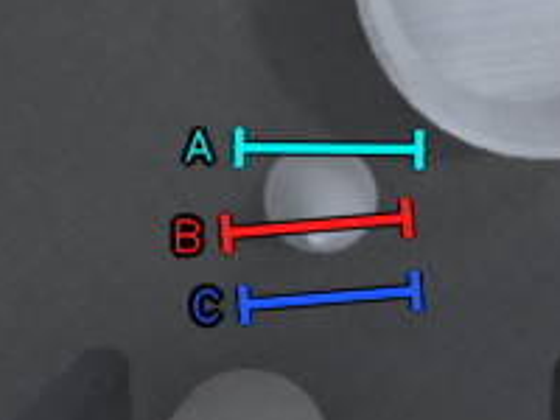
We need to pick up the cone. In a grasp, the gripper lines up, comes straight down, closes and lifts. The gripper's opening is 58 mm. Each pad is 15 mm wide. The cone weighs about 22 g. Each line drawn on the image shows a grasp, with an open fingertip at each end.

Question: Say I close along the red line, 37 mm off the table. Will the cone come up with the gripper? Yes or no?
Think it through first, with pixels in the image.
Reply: Open fingertips: [226, 233] and [406, 217]
Way in: clear.
The fingers overlap it by 13 mm from their tips.
Width at the pads: 14 mm
Once gripped, the pads press on it about 20° from head-on.
Weight: about 22 g
Center of mass: [319, 208], 0 mm horizontally from the middle of where it's gripped
The pads can hold that.
Answer: Yes
